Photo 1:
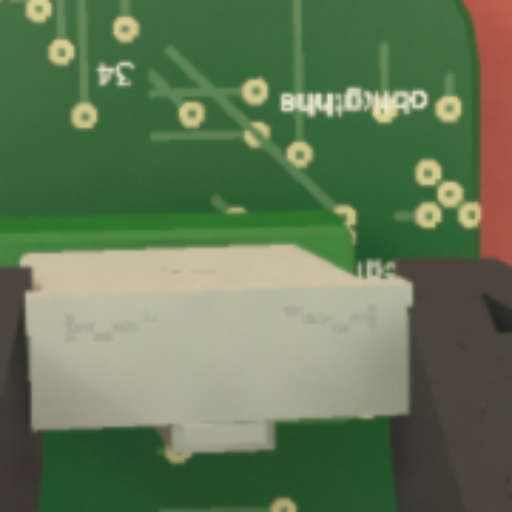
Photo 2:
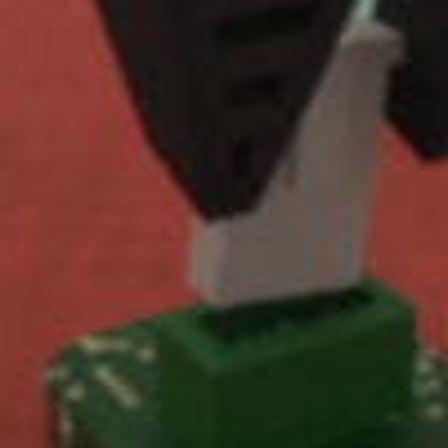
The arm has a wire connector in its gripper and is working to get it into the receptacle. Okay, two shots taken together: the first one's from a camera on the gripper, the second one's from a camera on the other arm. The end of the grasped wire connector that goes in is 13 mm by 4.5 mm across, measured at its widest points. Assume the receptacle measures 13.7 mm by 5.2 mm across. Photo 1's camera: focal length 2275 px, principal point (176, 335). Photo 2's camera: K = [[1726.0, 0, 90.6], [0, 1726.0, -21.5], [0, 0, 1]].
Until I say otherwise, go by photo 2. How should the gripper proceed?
Swing the wire connector's rear end 6° left and 5° toward the camera, pivoting on its tip. Move the wire connector 1.0 mm right and 1.3 mm toward the camera. Then push it straight in.
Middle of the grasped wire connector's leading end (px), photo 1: (161, 296)
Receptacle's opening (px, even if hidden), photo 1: (165, 329)
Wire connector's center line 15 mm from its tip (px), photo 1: (205, 338)
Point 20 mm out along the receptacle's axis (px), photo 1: (155, 401)
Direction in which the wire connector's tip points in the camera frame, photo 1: [-0.12, -0.13, 0.98]
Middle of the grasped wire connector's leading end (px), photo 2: (273, 285)
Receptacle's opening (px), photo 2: (286, 308)
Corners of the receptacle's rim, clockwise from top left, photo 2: (189, 317), (341, 272), (382, 300), (227, 348)
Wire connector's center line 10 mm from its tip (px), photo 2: (288, 161)
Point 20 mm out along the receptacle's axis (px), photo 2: (288, 59)
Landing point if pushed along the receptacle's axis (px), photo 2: (272, 299)
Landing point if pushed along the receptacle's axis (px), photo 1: (161, 293)

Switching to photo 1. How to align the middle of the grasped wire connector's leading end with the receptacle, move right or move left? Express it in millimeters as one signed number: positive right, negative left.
0.2

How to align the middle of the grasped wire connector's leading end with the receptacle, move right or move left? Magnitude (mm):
0.2 mm right
